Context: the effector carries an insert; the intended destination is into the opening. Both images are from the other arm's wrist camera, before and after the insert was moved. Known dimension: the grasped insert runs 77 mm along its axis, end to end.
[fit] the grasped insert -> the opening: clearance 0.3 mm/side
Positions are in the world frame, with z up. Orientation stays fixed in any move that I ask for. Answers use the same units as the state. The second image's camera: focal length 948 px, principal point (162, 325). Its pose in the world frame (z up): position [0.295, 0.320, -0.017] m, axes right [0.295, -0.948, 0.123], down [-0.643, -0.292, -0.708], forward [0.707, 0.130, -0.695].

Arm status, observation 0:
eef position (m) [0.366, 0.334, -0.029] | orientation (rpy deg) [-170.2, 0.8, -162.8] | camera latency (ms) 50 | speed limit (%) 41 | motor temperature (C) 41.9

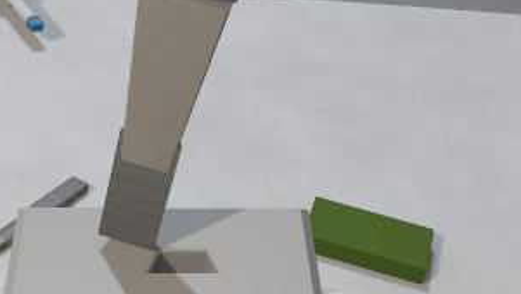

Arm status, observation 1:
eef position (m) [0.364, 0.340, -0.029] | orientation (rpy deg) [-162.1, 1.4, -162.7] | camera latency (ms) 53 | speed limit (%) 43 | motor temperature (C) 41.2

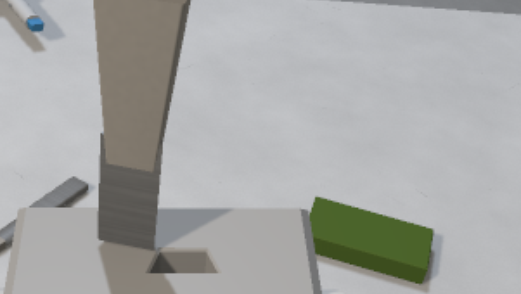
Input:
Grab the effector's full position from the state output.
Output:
[0.364, 0.340, -0.029]
